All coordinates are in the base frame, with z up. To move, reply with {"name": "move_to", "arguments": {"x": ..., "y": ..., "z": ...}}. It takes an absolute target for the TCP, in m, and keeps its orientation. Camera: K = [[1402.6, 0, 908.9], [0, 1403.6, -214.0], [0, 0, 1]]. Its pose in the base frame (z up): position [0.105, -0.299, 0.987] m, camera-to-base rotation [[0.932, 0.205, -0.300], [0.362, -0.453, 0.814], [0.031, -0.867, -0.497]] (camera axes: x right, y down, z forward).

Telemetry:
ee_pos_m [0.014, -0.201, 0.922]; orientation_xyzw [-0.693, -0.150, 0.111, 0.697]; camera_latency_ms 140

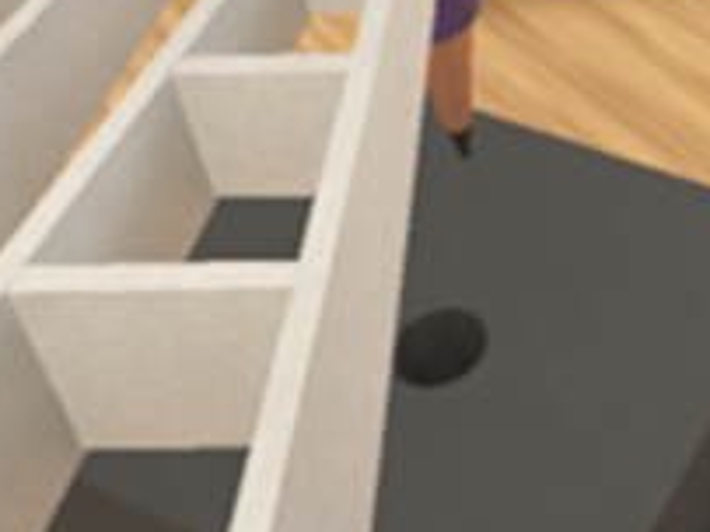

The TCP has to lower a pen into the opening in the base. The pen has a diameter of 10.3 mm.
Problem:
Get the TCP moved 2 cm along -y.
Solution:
{"name": "move_to", "arguments": {"x": 0.014, "y": -0.221, "z": 0.922}}
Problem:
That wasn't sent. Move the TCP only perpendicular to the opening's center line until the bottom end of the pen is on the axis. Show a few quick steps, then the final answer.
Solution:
Now at [0.014, -0.201, 0.922]
Move by [-0.012, 0.002, 0.000]
x: 0.014 - 0.012 = 0.002
y: -0.201 + 0.002 = -0.199
z: 0.922 + 0.000 = 0.922
Final answer: {"name": "move_to", "arguments": {"x": 0.002, "y": -0.199, "z": 0.922}}
